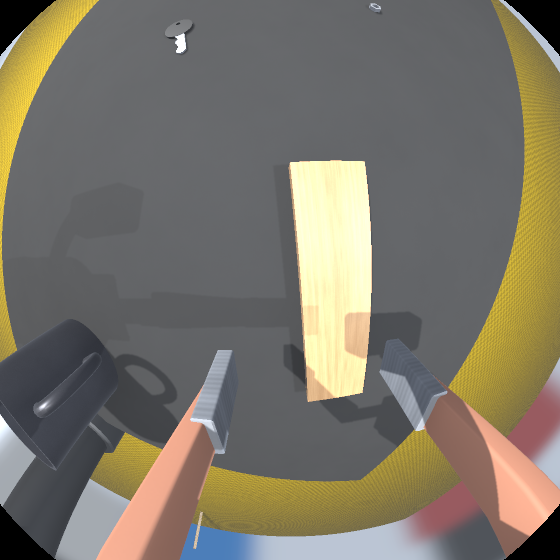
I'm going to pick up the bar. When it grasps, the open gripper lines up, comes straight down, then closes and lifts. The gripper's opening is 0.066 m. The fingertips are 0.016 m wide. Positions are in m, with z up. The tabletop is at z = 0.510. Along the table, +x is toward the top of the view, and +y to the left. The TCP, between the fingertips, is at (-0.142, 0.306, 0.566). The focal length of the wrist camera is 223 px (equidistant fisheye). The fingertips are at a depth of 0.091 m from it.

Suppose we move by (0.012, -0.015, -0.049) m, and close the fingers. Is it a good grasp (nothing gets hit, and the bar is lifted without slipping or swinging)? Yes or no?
Yes

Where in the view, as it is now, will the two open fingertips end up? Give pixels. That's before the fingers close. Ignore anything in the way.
(272, 302) and (374, 297)

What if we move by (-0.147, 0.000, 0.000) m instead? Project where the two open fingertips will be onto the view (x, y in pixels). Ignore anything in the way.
(257, 492) and (334, 487)

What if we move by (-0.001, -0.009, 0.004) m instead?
(257, 374) and (402, 360)

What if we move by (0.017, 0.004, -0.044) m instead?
(239, 297) and (350, 293)
